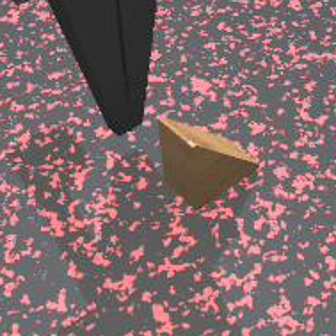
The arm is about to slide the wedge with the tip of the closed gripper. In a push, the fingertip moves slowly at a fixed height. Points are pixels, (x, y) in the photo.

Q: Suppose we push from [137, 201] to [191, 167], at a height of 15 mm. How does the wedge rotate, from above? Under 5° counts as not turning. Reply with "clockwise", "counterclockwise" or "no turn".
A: no turn
